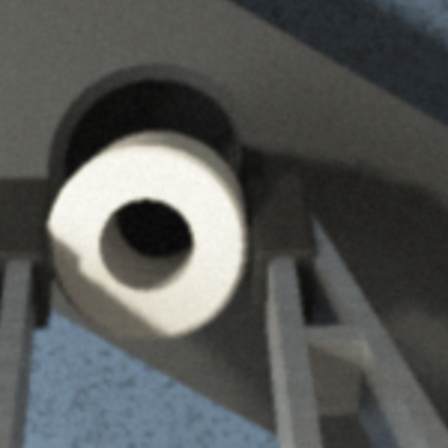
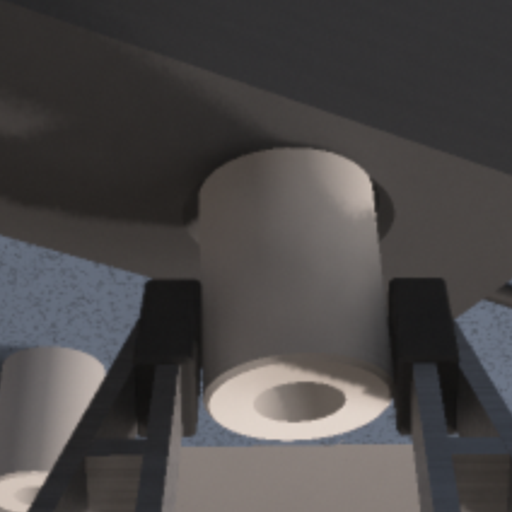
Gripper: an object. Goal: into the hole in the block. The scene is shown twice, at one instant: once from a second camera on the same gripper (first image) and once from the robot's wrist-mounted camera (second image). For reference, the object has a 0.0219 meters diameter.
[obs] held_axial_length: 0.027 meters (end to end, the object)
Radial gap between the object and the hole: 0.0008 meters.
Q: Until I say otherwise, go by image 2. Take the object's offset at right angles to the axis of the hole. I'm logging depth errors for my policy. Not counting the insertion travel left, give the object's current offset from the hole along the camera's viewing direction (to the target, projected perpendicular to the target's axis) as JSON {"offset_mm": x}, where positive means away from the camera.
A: {"offset_mm": -6.0}

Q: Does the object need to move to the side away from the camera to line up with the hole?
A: Yes

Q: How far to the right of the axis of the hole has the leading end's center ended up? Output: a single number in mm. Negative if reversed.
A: -0.3

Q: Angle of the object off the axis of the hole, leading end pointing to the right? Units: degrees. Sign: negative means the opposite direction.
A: -3

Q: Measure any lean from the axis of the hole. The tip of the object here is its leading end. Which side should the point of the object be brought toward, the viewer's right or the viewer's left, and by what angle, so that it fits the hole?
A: The viewer's right, 3°
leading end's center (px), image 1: [158, 217]
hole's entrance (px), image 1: [155, 170]
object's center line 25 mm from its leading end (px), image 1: [147, 242]
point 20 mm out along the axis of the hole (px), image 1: [156, 186]
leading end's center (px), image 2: [285, 196]
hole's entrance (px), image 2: [288, 216]
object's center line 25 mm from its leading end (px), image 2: [298, 387]
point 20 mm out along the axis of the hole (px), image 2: [289, 363]
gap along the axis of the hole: 0.7 mm
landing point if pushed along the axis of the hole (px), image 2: [285, 191]
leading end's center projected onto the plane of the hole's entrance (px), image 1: [158, 217]

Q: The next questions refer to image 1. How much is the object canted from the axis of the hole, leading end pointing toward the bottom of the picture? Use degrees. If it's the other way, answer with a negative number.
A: 0

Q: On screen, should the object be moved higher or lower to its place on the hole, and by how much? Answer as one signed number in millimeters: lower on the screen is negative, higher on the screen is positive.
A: +6.0 mm

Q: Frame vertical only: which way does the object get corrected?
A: Toward the top
